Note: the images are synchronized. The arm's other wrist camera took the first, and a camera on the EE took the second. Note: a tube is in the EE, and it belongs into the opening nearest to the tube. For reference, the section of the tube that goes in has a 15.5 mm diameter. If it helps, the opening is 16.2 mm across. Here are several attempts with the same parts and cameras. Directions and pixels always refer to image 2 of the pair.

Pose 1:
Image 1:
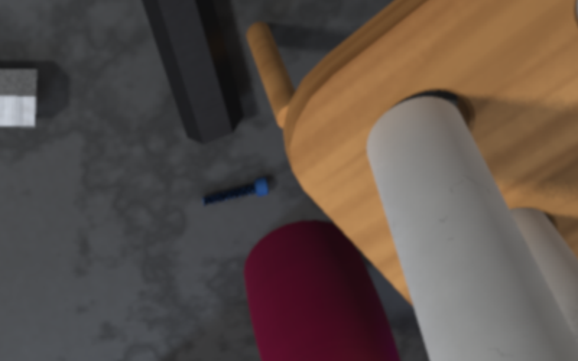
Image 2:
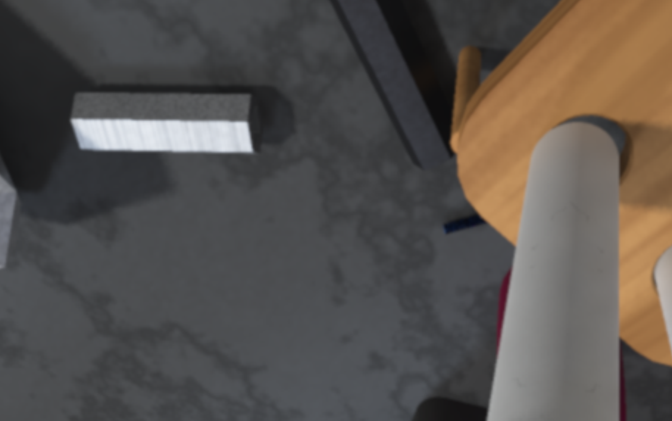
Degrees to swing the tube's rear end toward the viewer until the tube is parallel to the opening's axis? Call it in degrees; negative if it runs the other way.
-2

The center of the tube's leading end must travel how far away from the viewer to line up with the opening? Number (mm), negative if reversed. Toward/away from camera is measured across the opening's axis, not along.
0.6

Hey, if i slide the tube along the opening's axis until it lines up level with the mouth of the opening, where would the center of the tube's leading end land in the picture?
(573,159)

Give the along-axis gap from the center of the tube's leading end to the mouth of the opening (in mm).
0.9

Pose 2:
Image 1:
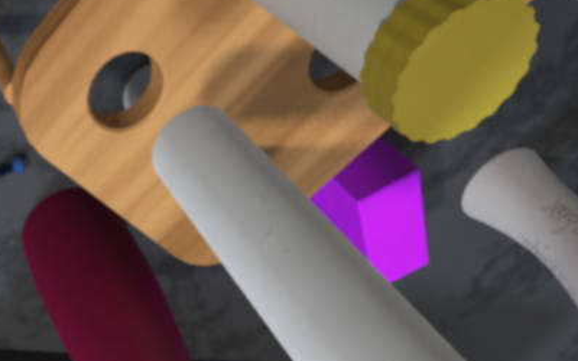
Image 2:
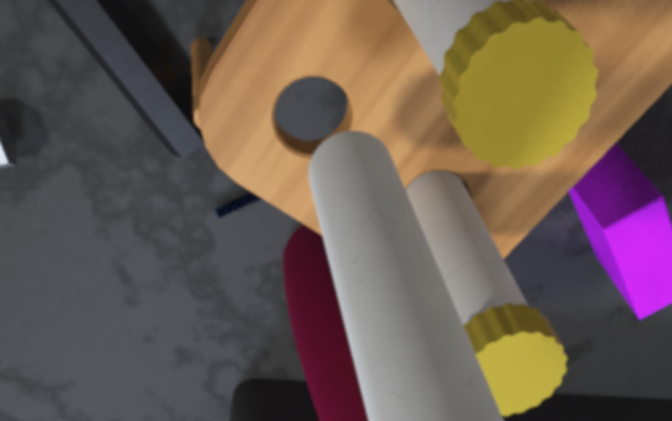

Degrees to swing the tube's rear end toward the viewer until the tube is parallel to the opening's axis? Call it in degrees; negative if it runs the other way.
0

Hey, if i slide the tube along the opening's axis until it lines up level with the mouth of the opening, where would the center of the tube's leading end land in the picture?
(331,112)

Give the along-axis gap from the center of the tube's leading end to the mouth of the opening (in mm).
25.2

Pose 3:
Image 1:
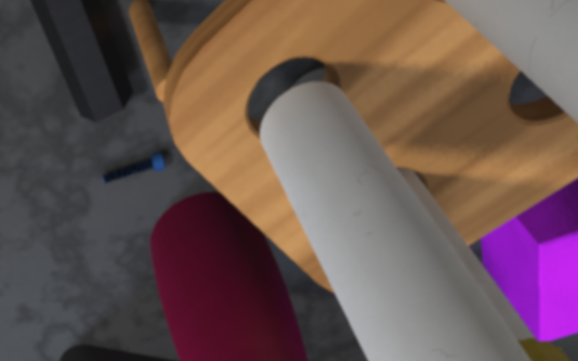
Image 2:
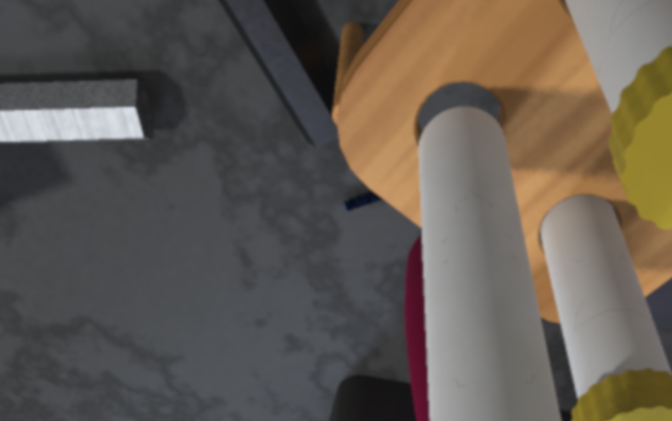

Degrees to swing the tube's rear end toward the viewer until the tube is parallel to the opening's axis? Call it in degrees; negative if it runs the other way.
0

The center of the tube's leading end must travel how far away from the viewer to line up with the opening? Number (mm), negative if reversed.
0.1

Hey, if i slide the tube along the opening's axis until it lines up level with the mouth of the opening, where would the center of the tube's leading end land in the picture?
(459,126)

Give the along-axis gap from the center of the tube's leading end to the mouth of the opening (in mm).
7.6

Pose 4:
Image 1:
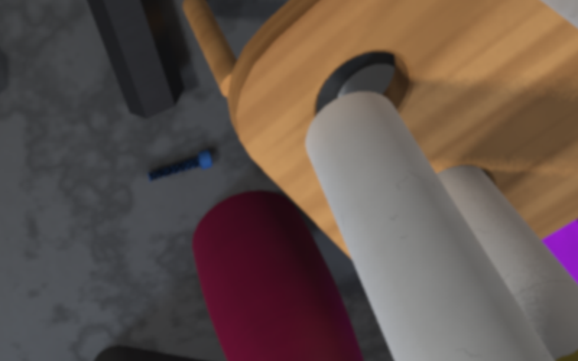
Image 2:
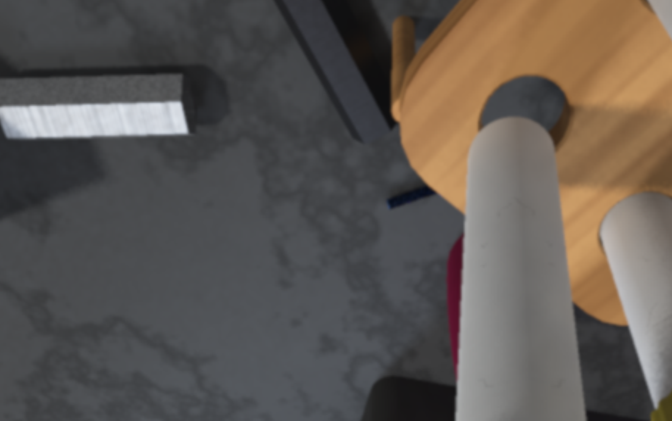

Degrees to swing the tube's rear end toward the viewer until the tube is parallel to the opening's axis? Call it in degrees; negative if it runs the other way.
-3

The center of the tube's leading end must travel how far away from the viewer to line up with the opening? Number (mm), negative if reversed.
-3.0

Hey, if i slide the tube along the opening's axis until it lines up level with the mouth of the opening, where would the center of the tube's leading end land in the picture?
(508,143)

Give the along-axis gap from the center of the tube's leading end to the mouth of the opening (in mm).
5.0

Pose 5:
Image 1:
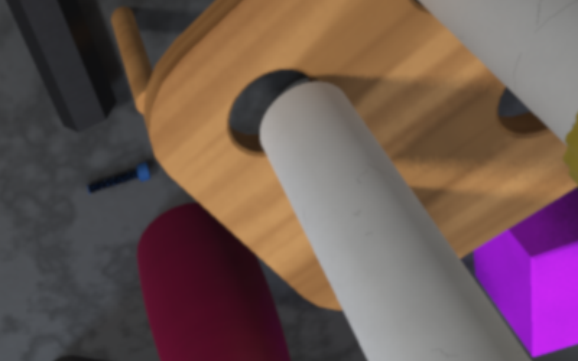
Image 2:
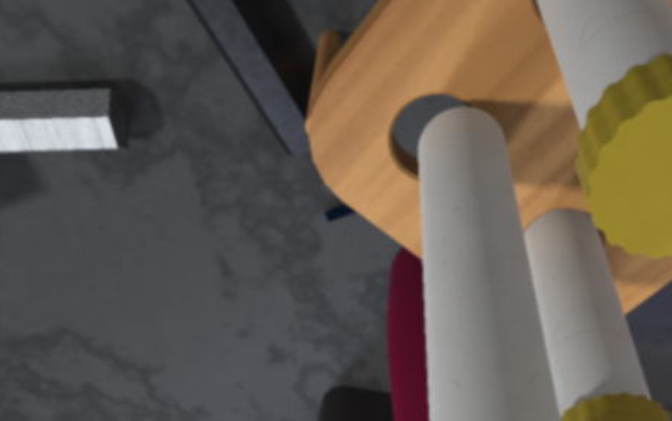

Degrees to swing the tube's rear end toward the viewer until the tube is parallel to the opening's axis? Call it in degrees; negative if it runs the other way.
0

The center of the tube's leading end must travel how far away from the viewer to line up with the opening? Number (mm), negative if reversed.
-0.9

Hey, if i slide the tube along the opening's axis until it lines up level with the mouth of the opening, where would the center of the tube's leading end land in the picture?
(460,141)

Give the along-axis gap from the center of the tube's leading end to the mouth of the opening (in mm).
2.1
